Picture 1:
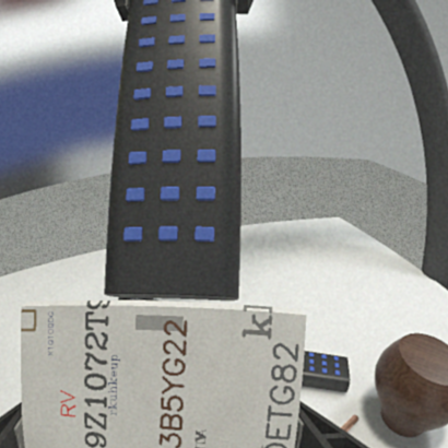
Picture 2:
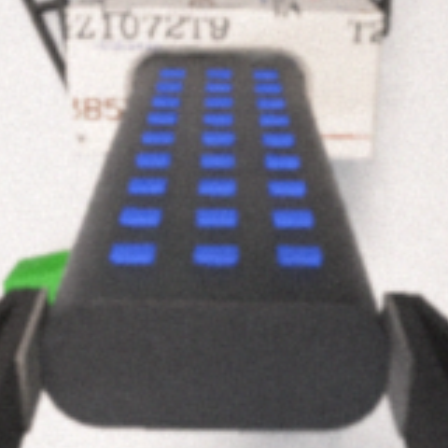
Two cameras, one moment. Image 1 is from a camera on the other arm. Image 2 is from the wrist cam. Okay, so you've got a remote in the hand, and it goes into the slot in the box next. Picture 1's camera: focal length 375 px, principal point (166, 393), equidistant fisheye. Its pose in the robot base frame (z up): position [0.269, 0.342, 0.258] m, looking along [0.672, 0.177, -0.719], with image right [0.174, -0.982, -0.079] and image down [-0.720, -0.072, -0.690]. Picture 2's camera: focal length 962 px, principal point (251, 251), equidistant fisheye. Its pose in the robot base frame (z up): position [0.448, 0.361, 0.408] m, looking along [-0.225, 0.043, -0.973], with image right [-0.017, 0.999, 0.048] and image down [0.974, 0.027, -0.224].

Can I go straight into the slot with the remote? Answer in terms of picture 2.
Yes. It's lined up and straight, so push it straight in.
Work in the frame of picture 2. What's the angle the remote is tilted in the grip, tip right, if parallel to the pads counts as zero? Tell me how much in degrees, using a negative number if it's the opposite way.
0.0
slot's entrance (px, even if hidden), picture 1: (170, 305)
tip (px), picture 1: (171, 296)
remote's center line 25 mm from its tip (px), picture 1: (174, 215)
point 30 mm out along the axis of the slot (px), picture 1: (174, 207)
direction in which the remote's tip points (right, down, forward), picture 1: [-0.04, 0.98, 0.18]
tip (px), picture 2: (218, 94)
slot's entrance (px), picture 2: (218, 91)
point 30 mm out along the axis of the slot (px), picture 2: (218, 126)
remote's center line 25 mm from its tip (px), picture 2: (218, 123)
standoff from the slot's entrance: 3 mm
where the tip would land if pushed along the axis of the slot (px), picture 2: (218, 91)
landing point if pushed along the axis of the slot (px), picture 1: (170, 305)
